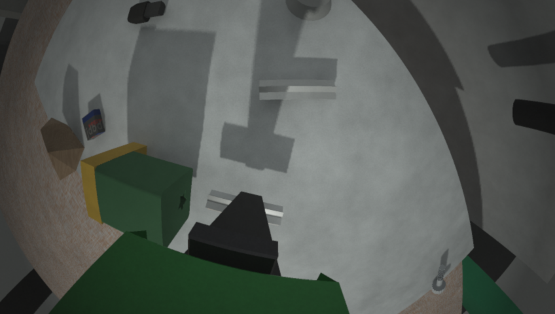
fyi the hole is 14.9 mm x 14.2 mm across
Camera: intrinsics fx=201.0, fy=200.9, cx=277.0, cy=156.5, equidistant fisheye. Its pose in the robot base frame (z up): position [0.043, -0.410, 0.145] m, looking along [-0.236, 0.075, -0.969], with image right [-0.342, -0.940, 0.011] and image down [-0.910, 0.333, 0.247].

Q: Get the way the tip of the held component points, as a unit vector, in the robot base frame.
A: [0.56, 0.83, 0.00]
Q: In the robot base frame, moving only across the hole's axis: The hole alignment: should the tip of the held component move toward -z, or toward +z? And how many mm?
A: +z, 7.2 mm
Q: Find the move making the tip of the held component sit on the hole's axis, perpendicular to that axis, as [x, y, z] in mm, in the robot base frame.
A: [-2.3, 1.6, 7.2]
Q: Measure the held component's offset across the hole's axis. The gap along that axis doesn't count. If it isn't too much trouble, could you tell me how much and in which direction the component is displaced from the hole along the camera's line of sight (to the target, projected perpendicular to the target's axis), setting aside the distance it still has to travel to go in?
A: 4.7 mm away from the camera
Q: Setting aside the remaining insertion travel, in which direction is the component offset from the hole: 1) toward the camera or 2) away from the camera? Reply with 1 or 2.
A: 2
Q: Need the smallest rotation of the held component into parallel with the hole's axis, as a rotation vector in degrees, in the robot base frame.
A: [0, 0, 0]
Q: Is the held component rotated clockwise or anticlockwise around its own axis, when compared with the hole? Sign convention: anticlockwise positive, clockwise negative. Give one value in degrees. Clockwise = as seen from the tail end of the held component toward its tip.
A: -1
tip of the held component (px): (208, 199)
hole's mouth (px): (182, 201)
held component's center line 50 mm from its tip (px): (279, 216)
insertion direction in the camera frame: [-0.97, -0.23, -0.07]
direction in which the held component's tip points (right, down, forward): [-0.97, -0.23, -0.07]
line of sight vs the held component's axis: 78°
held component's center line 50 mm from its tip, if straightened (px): (279, 216)
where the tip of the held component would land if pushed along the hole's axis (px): (186, 193)
